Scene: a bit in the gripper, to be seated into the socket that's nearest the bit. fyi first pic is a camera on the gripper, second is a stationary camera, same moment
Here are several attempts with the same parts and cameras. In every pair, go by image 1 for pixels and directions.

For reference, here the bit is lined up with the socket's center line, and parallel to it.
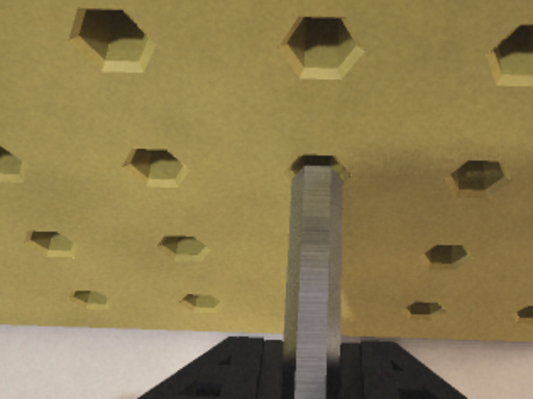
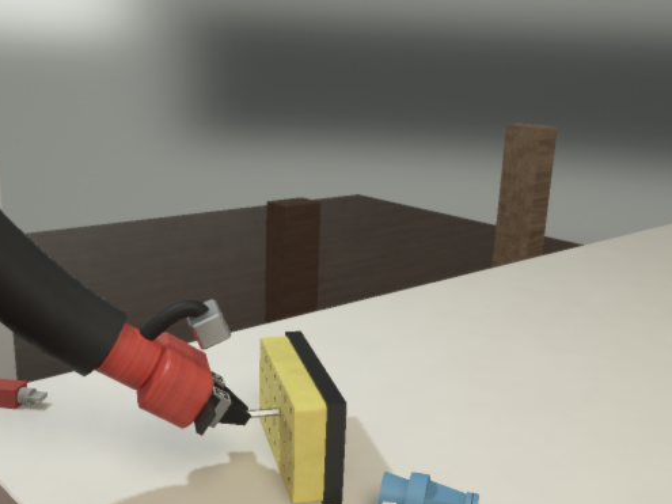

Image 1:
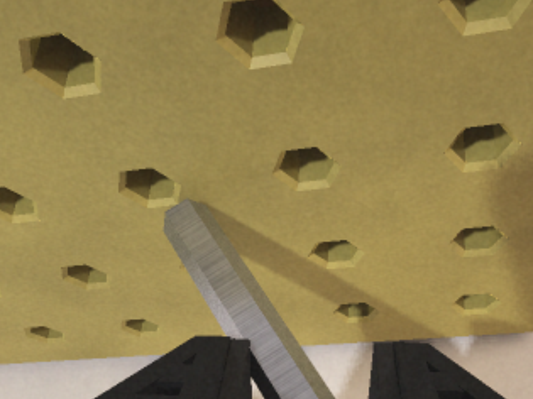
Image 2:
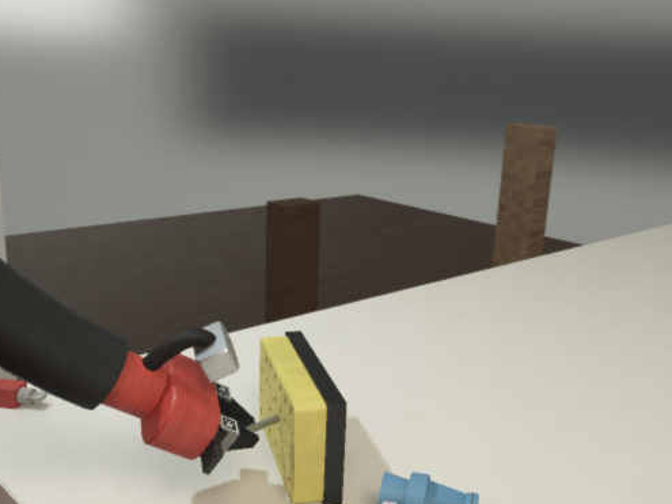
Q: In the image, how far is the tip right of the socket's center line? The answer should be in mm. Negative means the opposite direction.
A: +5.1

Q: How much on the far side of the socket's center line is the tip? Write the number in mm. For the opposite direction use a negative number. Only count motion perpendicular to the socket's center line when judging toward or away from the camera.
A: +1.5
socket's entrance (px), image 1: (149, 189)
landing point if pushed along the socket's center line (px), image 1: (185, 203)
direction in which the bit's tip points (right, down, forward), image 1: [-0.51, -0.73, 0.46]
